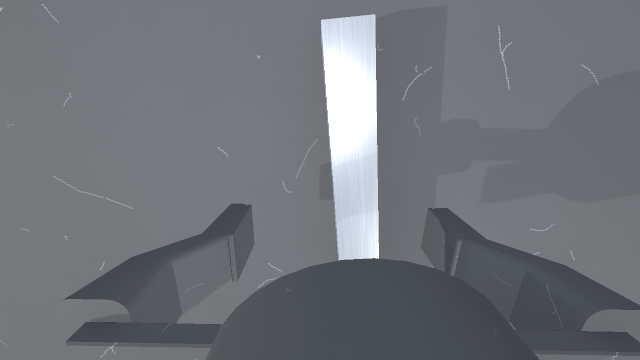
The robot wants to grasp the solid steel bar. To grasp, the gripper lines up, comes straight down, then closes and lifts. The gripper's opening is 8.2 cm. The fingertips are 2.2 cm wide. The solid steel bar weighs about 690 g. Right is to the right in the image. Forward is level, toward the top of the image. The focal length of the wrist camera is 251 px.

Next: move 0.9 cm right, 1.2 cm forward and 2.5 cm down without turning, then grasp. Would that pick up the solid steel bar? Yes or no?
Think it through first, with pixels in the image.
Open fingertips: [279, 184] and [425, 187]
Their height above the table: 0.6 cm
Way in: clear.
The fingers overlap it by 2.2 cm from their tips.
Width at the pads: 2.2 cm
Once gripped, the pads press on it head-on.
Weight: about 690 g
Center of mass: [352, 189], 0.1 cm horizontally from the middle of where it's gripped
The pads can hold that.
Answer: Yes

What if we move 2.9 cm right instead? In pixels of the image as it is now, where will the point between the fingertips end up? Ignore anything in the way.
[399, 226]

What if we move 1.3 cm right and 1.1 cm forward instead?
[367, 206]
